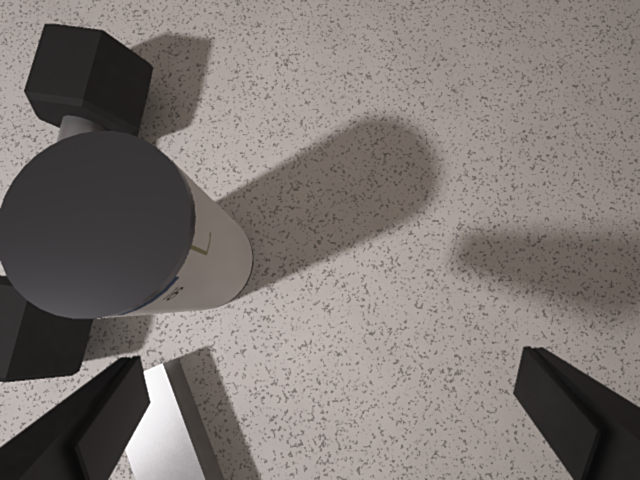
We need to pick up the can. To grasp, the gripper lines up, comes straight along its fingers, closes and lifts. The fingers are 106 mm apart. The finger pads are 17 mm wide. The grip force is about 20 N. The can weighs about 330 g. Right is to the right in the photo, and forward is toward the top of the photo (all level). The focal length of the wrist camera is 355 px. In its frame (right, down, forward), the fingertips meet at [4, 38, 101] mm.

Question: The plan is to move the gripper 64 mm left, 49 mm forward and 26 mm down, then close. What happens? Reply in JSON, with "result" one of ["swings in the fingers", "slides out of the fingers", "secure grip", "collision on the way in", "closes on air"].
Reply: {"result": "secure grip"}
